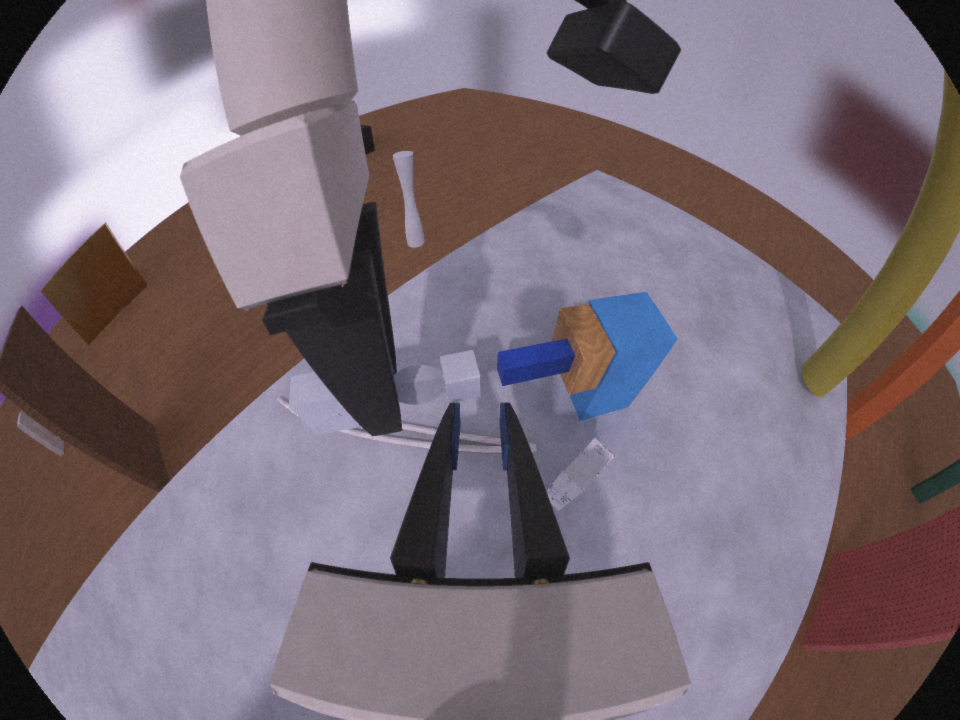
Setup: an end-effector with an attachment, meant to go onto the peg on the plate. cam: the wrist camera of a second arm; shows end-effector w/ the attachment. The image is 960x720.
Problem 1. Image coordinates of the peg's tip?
(500, 369)
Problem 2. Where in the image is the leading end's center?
(477, 373)
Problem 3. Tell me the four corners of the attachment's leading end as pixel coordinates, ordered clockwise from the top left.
(473, 348), (480, 376), (480, 397), (473, 371)
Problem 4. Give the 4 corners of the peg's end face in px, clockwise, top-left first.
(497, 351), (503, 370), (502, 386), (496, 368)
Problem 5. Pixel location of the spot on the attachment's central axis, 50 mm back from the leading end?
(387, 391)
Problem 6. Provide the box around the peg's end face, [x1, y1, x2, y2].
[496, 351, 503, 386]
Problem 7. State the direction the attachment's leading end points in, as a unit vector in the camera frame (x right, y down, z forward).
[0.97, -0.19, 0.13]
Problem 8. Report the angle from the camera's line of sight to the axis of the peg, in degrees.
80°
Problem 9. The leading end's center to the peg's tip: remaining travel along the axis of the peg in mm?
16.4 mm
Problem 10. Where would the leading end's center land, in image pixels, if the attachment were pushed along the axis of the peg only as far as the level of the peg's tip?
(505, 368)
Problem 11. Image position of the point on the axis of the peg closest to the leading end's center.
(473, 374)
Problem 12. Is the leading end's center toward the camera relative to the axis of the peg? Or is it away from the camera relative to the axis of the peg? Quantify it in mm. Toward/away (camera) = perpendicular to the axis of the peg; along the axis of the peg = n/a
Can't tell exactly from this view: somewhere between 27.0 mm toward and 12.0 mm toward. I'd look again from closer, or from another side.
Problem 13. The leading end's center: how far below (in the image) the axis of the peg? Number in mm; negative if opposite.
-0.1
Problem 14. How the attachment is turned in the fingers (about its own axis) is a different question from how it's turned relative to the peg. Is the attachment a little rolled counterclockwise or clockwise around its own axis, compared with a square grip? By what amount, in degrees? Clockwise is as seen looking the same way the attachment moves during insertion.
Clockwise, 9°
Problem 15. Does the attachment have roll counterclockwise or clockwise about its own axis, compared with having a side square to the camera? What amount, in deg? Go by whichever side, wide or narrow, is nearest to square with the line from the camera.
Counterclockwise, 32°
